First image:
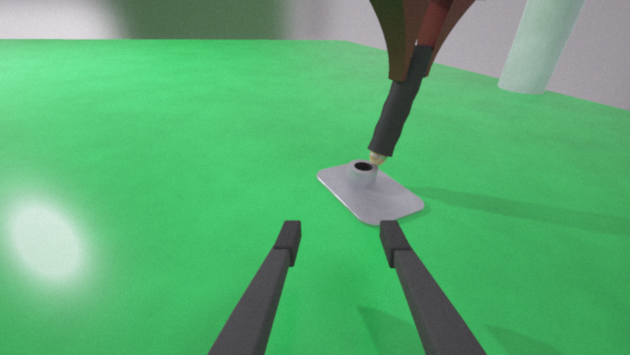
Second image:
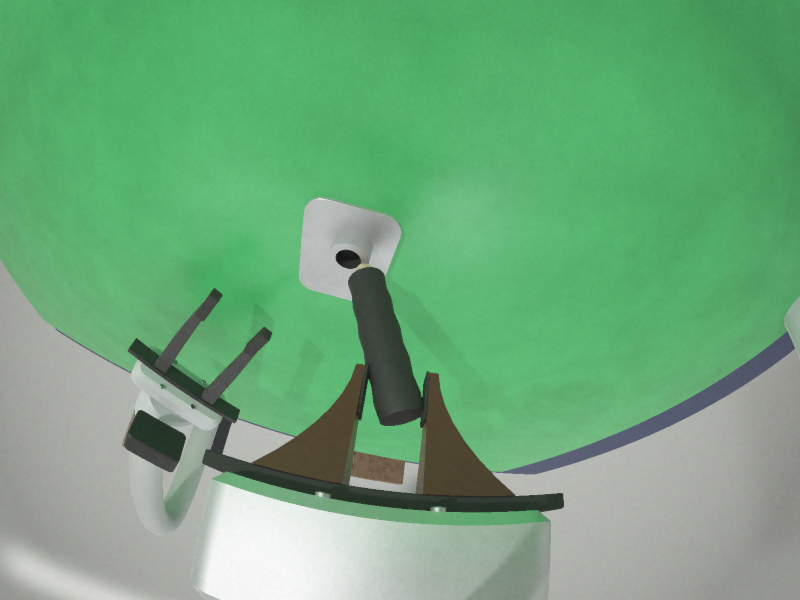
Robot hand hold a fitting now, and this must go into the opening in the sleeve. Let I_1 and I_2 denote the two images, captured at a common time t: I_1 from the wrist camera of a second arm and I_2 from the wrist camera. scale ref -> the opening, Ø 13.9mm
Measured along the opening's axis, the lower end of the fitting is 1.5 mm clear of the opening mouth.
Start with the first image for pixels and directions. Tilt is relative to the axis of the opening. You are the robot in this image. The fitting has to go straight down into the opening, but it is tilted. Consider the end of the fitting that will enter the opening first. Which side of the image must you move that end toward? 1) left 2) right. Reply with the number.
2
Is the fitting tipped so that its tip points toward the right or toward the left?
Its tip points toward the left.
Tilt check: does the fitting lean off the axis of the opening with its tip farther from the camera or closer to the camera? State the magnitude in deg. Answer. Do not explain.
closer, 17°
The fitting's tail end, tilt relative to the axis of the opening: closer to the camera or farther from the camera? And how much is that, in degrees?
farther, 17°
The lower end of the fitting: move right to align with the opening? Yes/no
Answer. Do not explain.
no
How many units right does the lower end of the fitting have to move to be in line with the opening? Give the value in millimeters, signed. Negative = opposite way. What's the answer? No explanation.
-8.3
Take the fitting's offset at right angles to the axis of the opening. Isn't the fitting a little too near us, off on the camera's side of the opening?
No
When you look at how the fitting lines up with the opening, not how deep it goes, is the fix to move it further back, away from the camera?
No
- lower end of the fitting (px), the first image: (375, 163)
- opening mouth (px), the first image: (363, 166)
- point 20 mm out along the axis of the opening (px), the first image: (367, 141)
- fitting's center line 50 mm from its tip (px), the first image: (400, 97)
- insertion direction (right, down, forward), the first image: [-0.04, 0.85, 0.53]
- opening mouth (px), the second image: (348, 259)
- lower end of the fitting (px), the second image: (363, 268)
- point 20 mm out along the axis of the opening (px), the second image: (339, 287)
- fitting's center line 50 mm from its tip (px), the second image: (383, 348)
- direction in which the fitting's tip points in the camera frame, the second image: [-0.25, -0.75, 0.61]
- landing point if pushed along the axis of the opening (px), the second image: (364, 266)
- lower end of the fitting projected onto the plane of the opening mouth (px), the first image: (374, 165)
